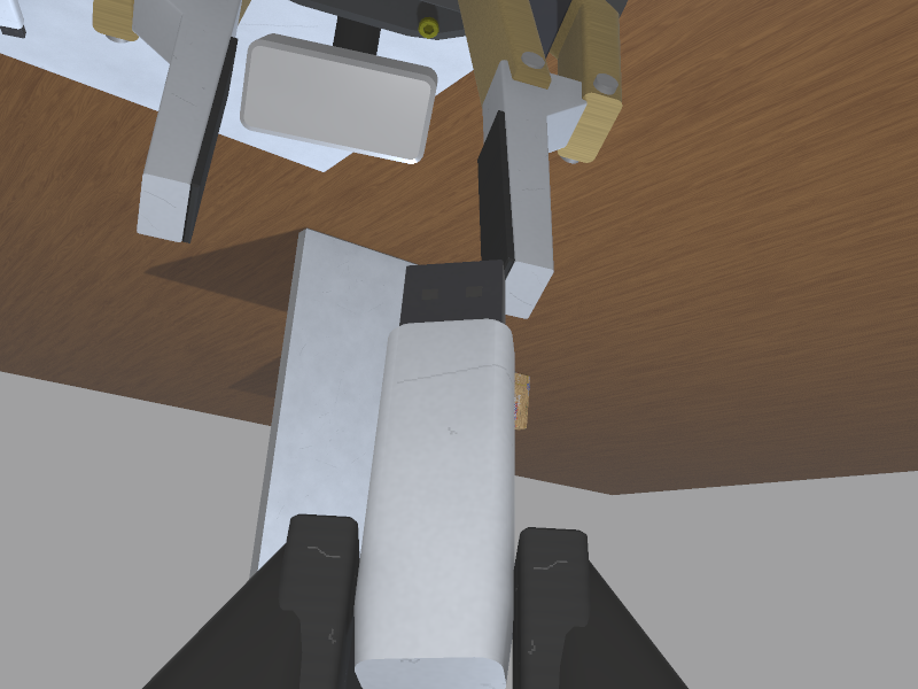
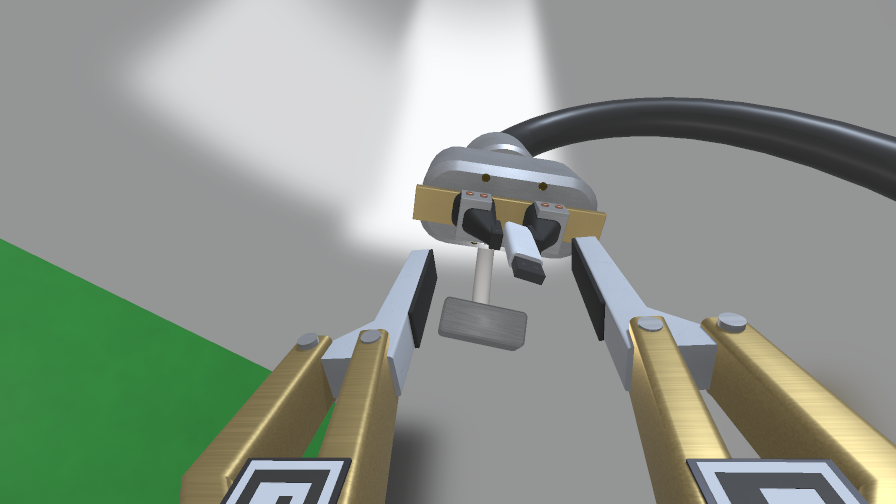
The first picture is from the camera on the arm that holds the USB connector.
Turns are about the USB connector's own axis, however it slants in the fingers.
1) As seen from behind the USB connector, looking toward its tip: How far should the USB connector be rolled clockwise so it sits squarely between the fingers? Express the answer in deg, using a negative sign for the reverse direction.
+9.7

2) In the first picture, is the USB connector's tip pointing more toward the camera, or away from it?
Away
